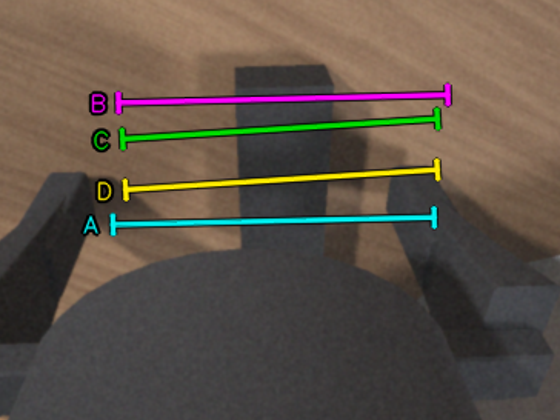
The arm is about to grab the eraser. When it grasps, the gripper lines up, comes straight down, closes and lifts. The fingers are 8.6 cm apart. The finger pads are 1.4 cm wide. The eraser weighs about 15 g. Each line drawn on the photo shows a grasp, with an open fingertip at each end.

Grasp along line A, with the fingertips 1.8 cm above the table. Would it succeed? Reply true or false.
false
